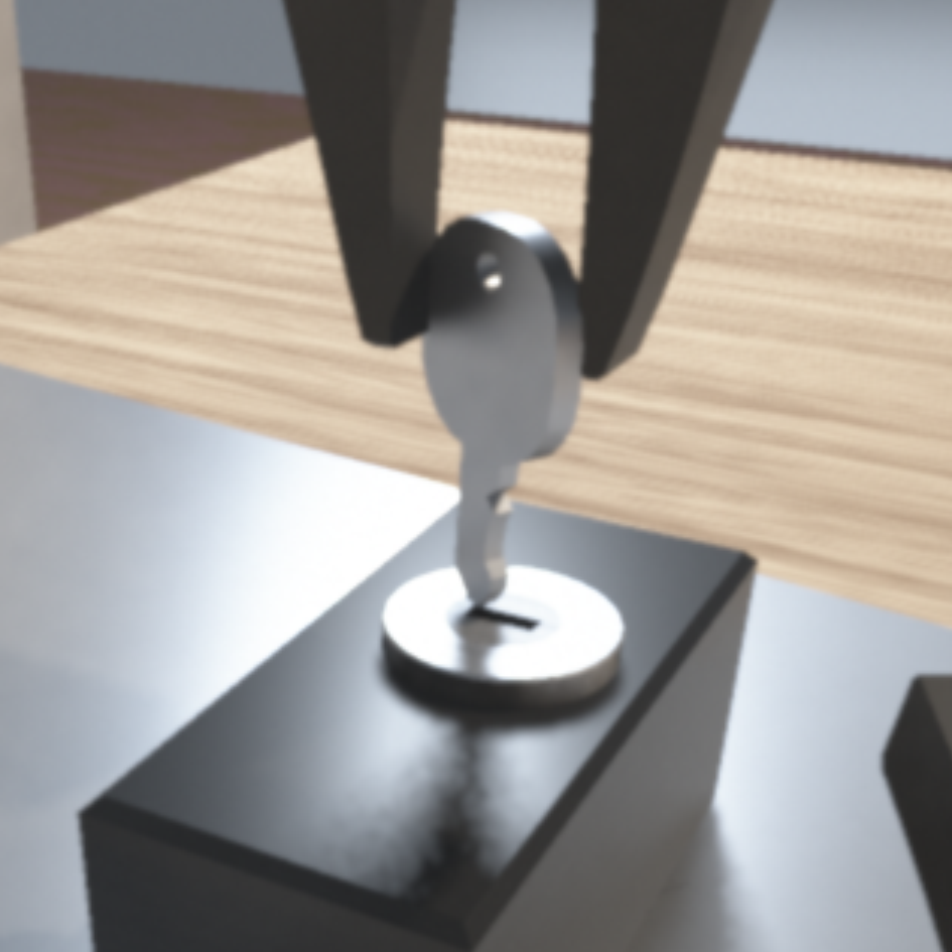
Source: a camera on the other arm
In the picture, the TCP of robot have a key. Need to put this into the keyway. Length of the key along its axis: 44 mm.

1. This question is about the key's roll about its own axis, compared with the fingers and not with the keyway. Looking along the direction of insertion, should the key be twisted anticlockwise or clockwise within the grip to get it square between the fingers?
anticlockwise
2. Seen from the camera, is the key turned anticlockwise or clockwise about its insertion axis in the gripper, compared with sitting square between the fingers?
Clockwise
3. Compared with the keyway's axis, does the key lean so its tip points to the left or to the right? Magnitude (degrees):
0 deg
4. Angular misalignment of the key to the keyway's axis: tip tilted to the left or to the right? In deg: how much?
0 deg
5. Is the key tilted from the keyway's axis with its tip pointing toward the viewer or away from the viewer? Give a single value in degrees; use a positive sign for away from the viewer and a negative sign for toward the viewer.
0
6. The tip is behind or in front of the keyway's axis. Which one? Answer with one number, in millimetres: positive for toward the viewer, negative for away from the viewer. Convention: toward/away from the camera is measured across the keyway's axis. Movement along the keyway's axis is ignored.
-2.7
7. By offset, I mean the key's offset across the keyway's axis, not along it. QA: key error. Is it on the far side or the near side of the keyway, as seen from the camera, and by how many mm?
Far side, 2.7 mm
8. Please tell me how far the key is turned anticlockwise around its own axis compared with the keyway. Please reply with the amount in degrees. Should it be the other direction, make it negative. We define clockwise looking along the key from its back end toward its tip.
-31
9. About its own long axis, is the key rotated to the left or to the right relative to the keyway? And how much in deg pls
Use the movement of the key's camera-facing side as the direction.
left, 31 deg
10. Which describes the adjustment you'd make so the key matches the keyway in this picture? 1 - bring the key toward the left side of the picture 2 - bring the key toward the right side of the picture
2
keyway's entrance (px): (502, 618)
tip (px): (481, 600)
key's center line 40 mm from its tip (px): (503, 256)
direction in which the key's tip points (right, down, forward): [0.00, 0.84, 0.55]
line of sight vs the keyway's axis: 62 deg
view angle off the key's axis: 63 deg
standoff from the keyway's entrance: 0.8 mm
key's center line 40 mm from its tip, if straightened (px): (505, 256)
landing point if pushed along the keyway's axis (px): (480, 606)
